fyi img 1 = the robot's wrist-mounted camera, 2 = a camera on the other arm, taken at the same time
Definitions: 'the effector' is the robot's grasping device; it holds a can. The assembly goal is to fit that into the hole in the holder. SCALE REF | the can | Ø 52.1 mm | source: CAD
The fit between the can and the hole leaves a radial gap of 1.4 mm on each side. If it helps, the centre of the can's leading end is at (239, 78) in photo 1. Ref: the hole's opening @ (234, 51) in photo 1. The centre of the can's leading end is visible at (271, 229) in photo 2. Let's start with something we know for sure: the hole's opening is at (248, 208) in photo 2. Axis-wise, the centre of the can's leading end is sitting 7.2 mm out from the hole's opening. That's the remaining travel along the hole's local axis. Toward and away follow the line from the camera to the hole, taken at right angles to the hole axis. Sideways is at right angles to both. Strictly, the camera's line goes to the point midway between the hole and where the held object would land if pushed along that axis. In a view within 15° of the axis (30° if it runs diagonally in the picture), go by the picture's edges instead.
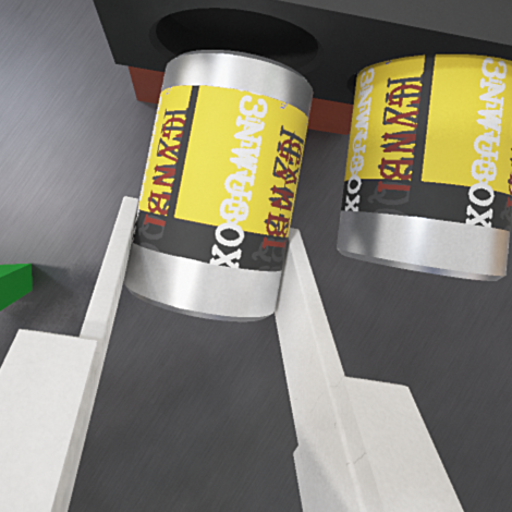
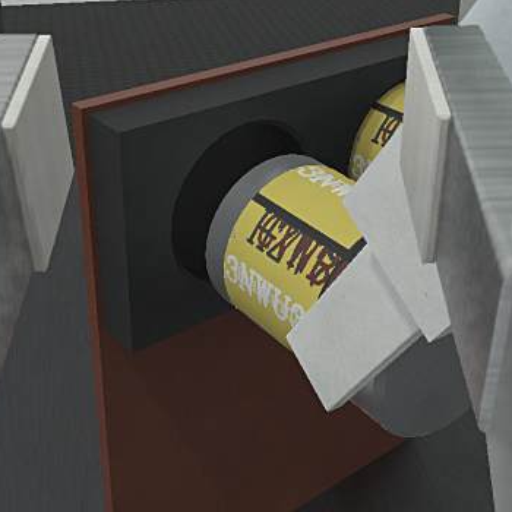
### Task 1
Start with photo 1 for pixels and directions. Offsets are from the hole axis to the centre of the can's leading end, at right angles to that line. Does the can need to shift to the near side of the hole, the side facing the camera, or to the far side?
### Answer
near
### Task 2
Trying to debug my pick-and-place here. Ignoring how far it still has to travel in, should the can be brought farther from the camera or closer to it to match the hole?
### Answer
Closer
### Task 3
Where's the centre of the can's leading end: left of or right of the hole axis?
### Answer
Right
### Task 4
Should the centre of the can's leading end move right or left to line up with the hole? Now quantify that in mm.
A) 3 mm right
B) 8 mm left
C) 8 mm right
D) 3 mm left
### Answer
D
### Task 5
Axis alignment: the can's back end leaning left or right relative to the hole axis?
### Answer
Left
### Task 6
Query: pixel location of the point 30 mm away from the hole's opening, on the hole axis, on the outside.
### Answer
(222, 137)
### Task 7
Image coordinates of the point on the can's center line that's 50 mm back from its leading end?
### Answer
(213, 217)
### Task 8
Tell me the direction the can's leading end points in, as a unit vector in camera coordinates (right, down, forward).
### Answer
[0.19, -0.98, 0.06]
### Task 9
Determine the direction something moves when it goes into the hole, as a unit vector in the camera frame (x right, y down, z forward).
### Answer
[0.14, -0.99, 0.06]
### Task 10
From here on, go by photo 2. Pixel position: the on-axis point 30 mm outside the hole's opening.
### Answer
(311, 245)
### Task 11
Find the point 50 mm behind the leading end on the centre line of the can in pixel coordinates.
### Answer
(378, 301)
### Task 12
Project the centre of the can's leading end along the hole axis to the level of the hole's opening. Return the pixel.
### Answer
(257, 221)
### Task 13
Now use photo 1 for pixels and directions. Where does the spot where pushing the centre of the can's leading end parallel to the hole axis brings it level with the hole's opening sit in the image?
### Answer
(242, 59)
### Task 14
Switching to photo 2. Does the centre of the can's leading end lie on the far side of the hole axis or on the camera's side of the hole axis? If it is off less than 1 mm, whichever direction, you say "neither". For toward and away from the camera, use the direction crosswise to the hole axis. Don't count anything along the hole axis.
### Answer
Far side
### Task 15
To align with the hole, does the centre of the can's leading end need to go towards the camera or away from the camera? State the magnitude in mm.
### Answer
Towards, 7 mm
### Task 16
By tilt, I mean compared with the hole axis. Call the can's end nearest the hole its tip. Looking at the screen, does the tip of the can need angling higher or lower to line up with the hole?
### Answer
Lower
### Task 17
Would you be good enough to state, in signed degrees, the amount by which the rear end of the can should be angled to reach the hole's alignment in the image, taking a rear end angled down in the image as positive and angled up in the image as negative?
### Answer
-2°
